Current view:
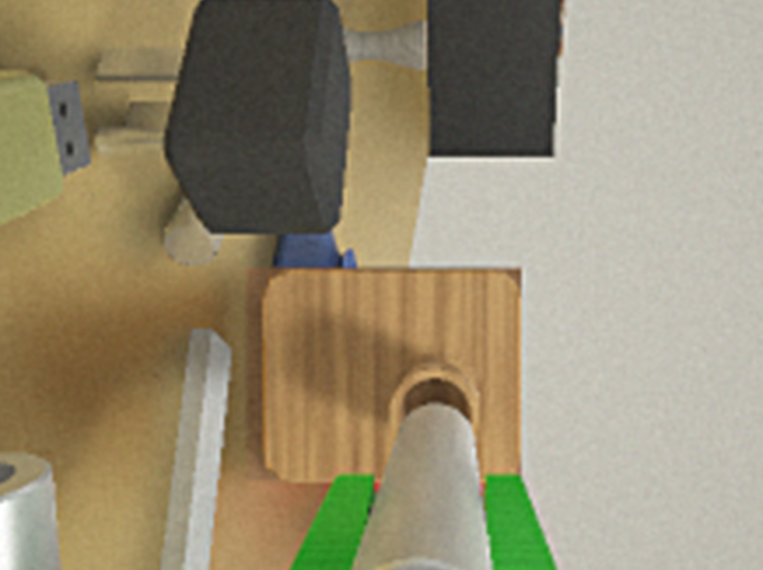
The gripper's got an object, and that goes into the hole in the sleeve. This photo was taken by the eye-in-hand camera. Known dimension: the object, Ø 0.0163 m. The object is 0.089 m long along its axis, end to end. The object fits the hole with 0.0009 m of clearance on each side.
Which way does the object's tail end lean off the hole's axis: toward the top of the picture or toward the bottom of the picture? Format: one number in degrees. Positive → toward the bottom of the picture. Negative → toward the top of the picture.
0
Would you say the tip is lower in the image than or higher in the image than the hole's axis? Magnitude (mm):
lower, 0.8 mm
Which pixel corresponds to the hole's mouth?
x=434, y=414
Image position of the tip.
x=435, y=442
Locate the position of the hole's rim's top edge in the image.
x=434, y=378
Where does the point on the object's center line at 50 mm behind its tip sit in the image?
x=428, y=516
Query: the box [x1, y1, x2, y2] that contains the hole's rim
[398, 378, 470, 450]
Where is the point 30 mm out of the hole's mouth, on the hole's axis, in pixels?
x=429, y=439
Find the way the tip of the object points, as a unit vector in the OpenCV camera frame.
[-0.02, -0.01, 1.00]
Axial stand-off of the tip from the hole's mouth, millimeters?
Hard to tell when looking along the axis: probably 19 to 39 mm. A look from the side would settle it.
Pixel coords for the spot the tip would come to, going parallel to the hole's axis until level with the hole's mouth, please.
x=439, y=417
